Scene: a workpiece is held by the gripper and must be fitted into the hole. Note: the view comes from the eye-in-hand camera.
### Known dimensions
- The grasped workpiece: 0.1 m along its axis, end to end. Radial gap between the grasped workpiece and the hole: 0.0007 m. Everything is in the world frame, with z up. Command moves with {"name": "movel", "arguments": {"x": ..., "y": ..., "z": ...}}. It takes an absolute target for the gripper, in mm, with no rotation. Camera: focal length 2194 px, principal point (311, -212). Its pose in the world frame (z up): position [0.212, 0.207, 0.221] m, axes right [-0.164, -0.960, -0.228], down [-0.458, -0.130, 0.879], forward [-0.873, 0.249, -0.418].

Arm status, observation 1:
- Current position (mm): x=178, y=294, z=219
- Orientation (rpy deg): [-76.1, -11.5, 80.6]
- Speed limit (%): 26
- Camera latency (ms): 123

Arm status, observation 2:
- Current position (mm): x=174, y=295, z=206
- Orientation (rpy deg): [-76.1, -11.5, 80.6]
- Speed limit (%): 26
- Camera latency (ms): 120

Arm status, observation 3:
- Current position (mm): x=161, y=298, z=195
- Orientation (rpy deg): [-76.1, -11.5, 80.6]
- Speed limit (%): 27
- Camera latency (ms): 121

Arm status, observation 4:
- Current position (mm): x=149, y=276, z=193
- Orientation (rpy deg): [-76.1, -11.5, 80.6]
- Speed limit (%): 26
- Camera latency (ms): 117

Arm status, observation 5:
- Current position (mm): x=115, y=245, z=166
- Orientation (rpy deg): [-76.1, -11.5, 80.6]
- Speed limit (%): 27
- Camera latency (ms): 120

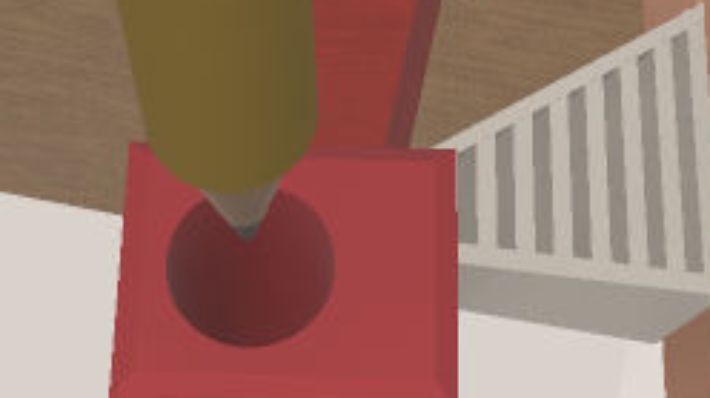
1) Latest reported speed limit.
27%

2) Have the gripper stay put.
{"name": "movel", "arguments": {"x": 115, "y": 245, "z": 166}}

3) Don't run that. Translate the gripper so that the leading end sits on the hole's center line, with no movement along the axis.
{"name": "movel", "arguments": {"x": 115, "y": 244, "z": 167}}
